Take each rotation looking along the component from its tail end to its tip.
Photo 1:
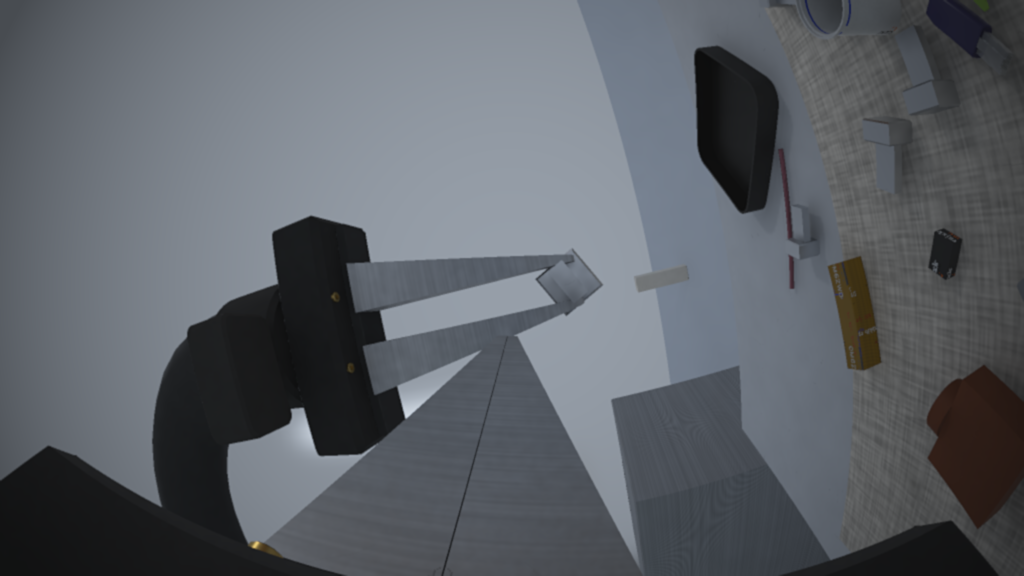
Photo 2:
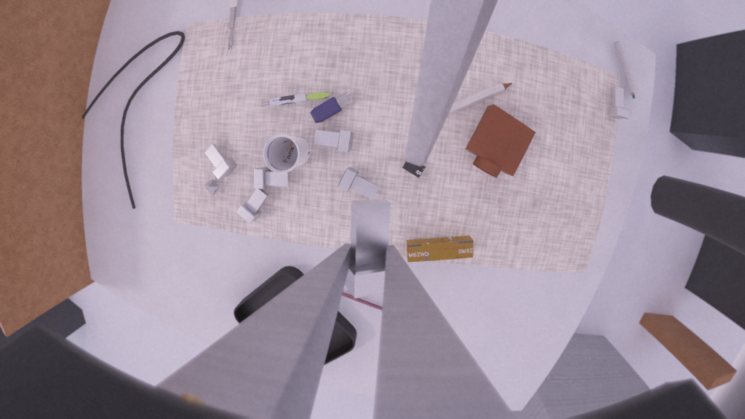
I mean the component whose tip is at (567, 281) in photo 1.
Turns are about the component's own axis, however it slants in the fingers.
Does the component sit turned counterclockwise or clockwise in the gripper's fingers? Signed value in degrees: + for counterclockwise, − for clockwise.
-27
